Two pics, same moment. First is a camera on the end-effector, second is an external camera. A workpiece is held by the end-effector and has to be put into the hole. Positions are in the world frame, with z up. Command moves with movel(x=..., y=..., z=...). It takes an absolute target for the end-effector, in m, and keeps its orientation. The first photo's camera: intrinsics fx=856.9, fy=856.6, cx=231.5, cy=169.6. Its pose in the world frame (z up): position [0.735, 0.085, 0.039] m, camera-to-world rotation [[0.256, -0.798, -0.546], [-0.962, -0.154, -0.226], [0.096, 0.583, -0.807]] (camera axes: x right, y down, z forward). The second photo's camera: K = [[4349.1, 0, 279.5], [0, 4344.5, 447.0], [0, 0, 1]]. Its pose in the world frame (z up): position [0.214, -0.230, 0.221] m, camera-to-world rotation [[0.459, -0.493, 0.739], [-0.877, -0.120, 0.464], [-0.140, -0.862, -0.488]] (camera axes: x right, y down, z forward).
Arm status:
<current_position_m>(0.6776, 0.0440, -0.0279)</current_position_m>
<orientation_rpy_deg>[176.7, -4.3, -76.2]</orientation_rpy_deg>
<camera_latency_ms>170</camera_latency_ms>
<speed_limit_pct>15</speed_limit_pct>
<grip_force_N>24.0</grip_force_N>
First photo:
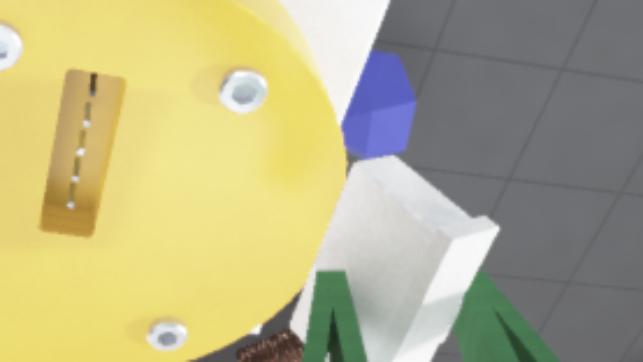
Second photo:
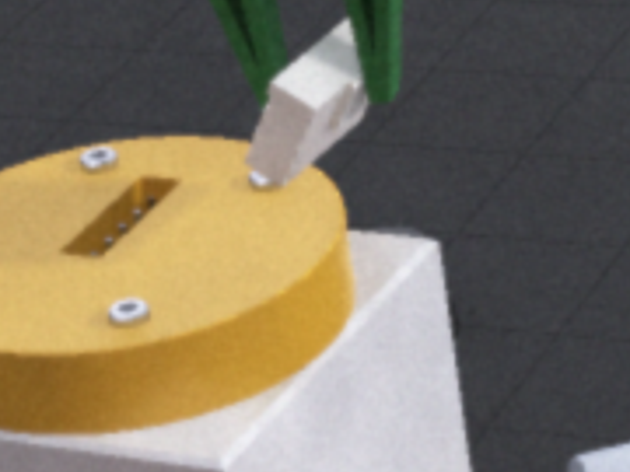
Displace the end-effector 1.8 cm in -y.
movel(x=0.6776, y=0.0260, z=-0.0279)
